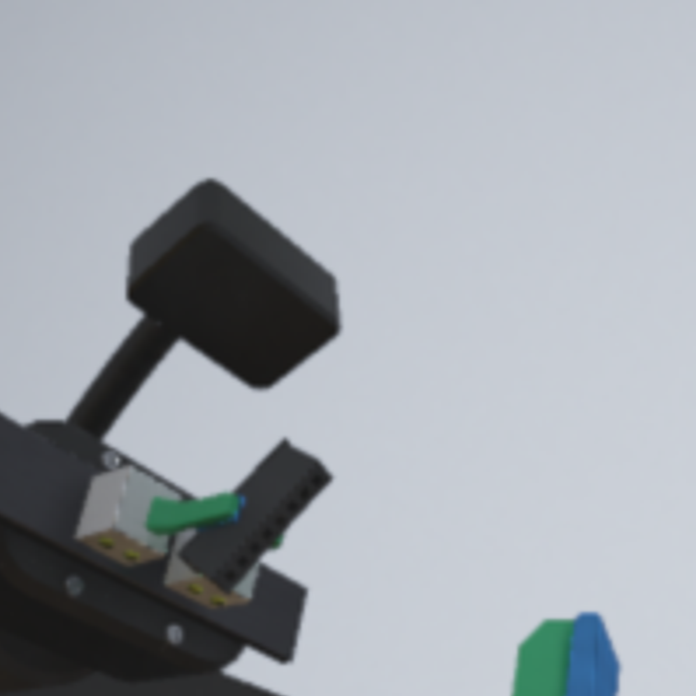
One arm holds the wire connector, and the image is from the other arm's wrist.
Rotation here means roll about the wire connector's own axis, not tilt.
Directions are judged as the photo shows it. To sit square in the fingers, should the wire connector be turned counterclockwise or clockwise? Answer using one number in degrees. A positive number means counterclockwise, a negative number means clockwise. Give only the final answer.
14.5
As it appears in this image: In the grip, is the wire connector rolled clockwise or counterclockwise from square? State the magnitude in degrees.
14.5° clockwise
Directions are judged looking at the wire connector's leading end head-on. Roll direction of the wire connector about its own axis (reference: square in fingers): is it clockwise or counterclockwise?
Clockwise
